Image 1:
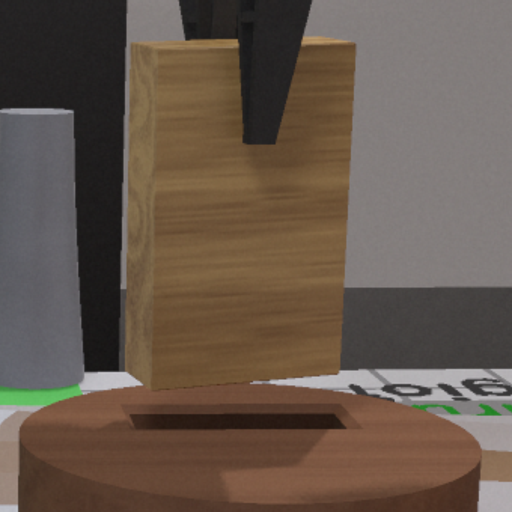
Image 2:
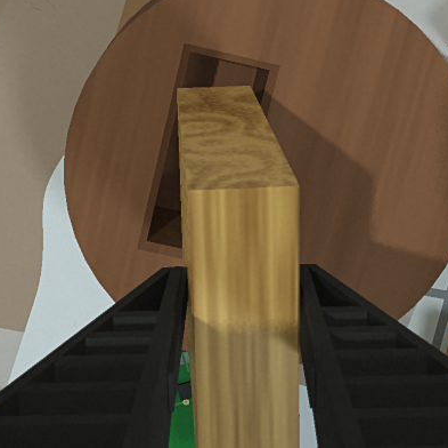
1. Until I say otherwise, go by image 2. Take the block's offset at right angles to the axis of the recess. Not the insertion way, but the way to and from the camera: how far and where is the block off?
3.2 mm too far from the camera
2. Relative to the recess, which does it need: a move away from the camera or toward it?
toward
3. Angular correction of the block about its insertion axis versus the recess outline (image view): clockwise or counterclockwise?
clockwise
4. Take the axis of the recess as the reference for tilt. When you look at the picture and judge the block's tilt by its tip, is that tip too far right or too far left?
The tip is too far left.
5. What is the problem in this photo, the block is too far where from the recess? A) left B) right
B
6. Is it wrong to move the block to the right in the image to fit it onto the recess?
Yes
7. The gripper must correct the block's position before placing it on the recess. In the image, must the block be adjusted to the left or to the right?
To the left
